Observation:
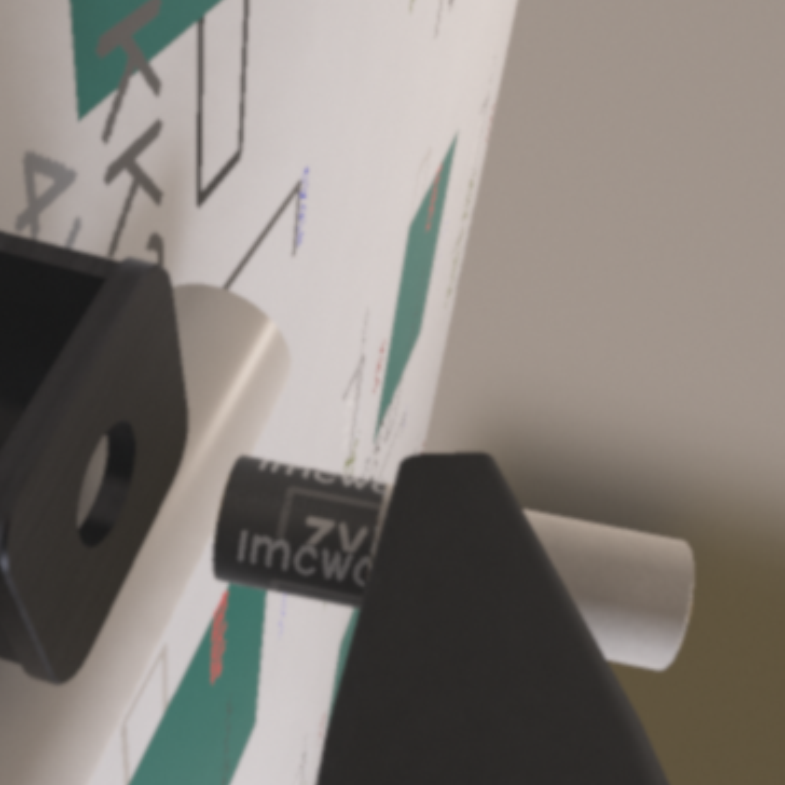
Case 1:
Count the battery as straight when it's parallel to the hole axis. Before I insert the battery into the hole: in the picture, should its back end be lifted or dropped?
Dropped
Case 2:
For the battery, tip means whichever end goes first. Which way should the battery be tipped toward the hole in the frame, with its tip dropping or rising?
rising
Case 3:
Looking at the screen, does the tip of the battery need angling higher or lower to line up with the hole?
Higher
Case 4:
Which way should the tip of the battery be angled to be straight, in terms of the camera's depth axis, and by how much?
Away from the camera, 4°
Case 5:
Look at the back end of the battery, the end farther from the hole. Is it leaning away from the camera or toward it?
Away
